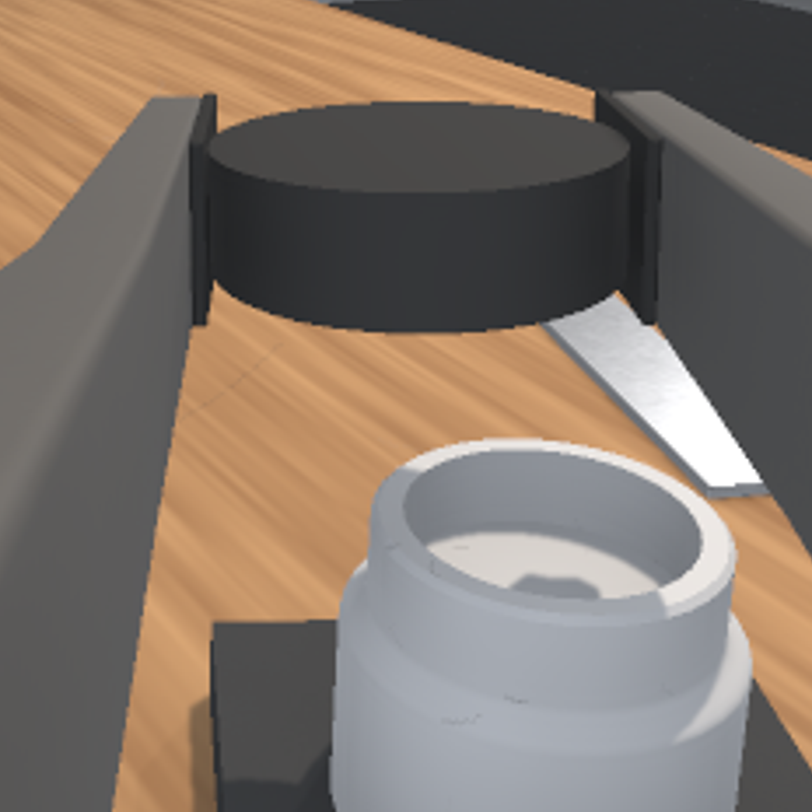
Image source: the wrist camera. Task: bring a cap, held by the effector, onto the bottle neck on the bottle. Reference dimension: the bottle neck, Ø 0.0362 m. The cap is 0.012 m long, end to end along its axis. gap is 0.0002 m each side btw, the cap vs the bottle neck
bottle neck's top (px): (550, 517)
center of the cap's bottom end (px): (416, 265)
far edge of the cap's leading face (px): (429, 212)
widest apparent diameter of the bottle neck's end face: 354 px
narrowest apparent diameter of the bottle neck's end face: 169 px
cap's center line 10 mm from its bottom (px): (415, 164)
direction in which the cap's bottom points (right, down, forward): [0.02, 0.98, 0.19]
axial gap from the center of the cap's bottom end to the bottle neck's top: 26.4 mm
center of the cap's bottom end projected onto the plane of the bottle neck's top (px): (401, 513)
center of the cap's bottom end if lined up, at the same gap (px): (571, 270)
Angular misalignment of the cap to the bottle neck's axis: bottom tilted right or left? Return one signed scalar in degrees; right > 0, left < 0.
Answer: 4
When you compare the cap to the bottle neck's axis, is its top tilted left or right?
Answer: left
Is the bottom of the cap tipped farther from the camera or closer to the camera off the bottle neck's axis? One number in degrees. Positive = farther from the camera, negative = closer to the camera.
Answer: -2
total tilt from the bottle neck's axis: 4°
